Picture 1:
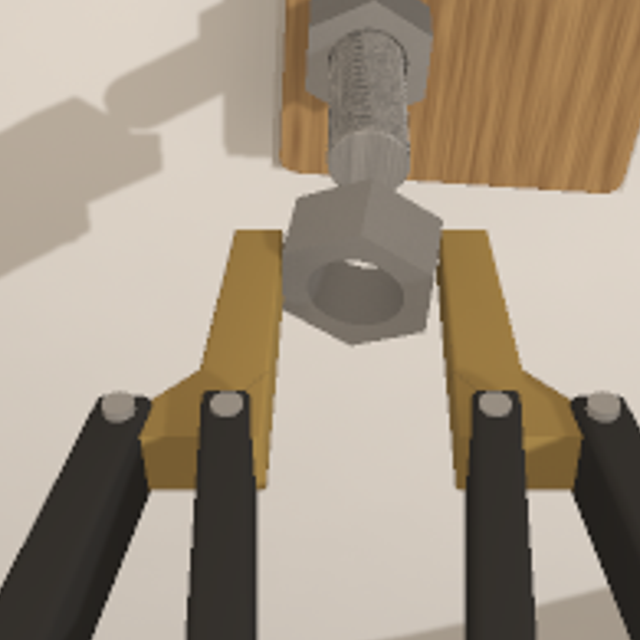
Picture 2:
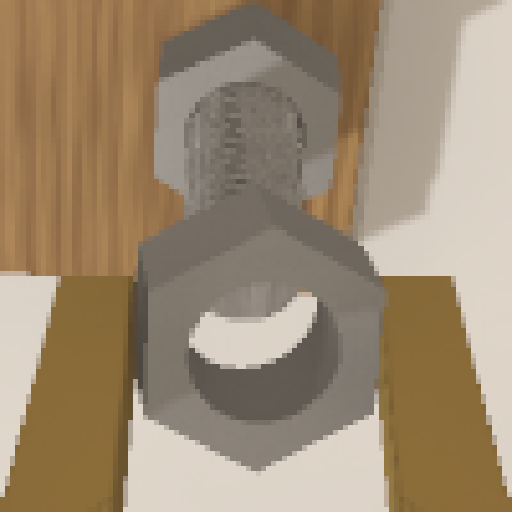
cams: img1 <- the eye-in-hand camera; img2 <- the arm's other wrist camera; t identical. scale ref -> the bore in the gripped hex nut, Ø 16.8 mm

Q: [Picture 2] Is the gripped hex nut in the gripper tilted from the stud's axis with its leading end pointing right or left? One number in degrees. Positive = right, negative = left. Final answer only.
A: -9
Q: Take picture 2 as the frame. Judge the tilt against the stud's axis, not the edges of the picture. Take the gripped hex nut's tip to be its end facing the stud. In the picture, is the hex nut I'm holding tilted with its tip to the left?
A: Yes
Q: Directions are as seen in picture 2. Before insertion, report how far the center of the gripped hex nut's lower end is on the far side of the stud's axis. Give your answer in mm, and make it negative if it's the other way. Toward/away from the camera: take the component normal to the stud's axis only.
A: -4.8
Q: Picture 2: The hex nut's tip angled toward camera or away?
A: away
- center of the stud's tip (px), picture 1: (368, 165)
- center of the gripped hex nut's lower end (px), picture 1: (367, 236)
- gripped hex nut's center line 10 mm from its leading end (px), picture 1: (358, 278)
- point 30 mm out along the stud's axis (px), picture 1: (369, 271)
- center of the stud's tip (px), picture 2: (244, 270)
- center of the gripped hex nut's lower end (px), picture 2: (246, 302)
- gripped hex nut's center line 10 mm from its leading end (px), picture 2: (259, 339)
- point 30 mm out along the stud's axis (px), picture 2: (242, 413)
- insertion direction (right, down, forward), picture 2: [0.00, -0.56, 0.83]
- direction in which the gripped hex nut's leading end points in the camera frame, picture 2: [-0.15, -0.44, 0.89]
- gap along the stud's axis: 14.8 mm
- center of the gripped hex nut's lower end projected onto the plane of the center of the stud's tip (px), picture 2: (247, 237)
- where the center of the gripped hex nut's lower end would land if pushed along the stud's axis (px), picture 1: (366, 186)
